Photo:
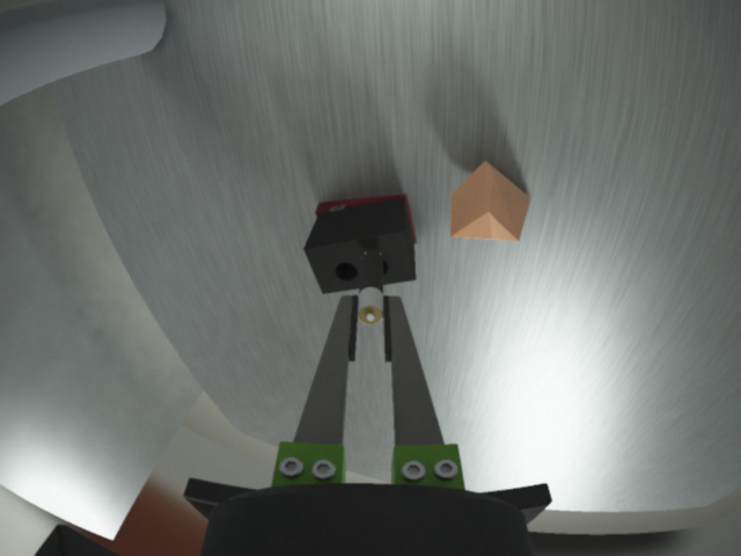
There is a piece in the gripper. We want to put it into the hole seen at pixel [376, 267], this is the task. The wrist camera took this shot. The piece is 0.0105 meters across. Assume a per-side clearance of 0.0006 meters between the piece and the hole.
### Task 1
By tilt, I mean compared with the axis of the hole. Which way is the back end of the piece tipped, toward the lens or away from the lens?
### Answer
Toward the lens
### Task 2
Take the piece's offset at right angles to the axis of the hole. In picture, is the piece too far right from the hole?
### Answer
No
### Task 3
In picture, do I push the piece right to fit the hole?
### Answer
Yes
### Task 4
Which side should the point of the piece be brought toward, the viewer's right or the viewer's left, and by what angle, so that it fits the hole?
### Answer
The viewer's right, 2.7°
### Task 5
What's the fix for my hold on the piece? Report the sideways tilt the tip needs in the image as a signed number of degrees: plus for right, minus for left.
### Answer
2.7°
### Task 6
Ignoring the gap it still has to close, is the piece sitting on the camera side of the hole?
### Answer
Yes
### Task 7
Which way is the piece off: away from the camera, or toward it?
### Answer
toward
